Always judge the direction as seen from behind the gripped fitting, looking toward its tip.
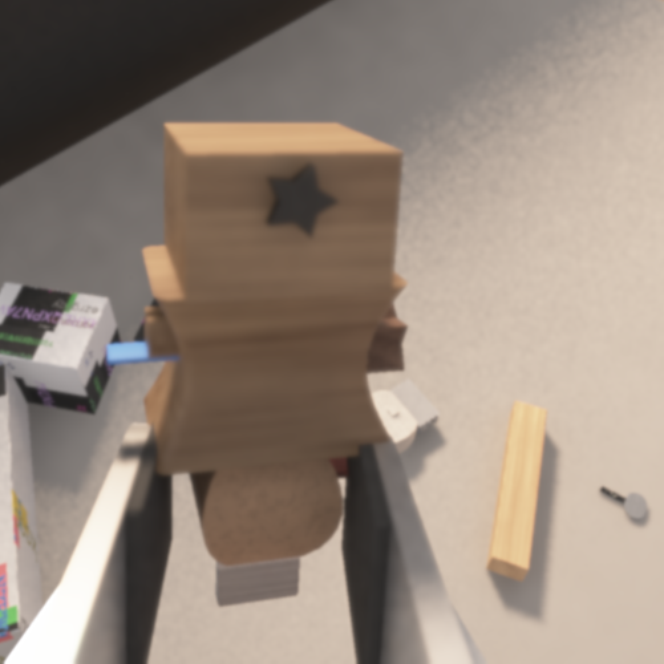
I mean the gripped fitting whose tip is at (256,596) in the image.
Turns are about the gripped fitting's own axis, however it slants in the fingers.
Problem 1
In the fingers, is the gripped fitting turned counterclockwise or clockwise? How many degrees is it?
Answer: counterclockwise, 14.0°

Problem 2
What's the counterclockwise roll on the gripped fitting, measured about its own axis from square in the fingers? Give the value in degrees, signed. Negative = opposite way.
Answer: 14.0

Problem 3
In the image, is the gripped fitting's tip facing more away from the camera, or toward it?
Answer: away
